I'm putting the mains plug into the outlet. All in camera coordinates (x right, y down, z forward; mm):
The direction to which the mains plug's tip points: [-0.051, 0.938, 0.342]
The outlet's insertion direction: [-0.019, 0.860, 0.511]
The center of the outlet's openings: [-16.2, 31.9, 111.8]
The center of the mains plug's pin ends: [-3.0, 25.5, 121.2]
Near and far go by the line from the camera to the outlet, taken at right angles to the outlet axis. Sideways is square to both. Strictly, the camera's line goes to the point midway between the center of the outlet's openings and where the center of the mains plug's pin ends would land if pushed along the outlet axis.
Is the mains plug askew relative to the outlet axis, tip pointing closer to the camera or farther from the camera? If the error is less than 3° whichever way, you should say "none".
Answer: closer

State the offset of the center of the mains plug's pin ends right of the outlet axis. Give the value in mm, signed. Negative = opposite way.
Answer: 14

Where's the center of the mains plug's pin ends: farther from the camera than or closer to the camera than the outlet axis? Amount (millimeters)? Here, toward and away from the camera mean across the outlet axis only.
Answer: farther, 10 mm

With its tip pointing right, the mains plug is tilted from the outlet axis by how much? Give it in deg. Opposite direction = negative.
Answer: -3
